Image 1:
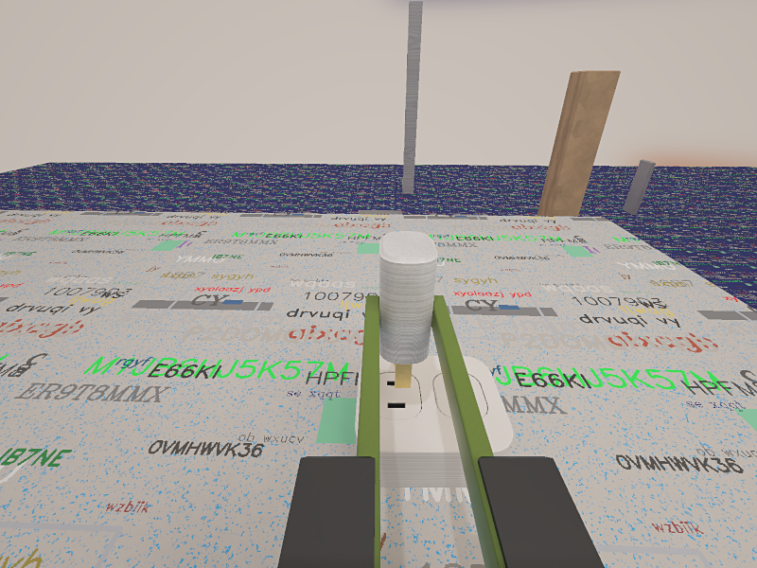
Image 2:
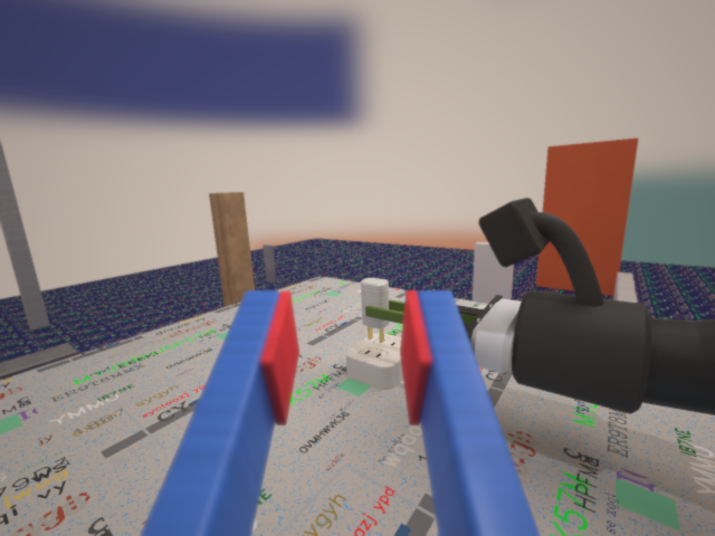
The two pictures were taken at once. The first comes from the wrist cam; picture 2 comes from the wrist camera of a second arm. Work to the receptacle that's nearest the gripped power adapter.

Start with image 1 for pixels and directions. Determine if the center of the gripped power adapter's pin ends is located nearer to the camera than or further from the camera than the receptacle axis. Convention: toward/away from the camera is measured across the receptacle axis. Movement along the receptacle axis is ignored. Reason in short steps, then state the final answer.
Image 1: leading end at [401, 376], receptacle at [395, 393]
Image 2: leading end at [376, 340], receptacle at [373, 353]
Let g be the gap along the axis, d the offset away from image 1's camera, and s the offset to the right in image 1
s ≈ 2.2 mm
In image 1 it looks 7.2 mm out along the axis: 0.68 g + 0.73 d - 0.01 s = 7.2
In image 2 it looks 3.3 mm across the axis (right is positive): -0.79 d + 0.61 s = 3.3
Solving: g = 13.3 mm, d = -2.5 mm
Answer: Nearer
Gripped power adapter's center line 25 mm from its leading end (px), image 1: [403, 327]
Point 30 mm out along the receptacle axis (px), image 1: [397, 340]
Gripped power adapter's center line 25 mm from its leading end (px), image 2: [375, 316]
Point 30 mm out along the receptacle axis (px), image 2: [372, 324]
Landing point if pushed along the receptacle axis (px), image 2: [376, 353]
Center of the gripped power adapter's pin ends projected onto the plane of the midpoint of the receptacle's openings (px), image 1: [400, 398]
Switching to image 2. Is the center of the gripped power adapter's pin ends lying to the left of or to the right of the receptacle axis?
Right
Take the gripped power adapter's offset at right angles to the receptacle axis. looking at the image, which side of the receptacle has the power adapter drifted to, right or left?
right
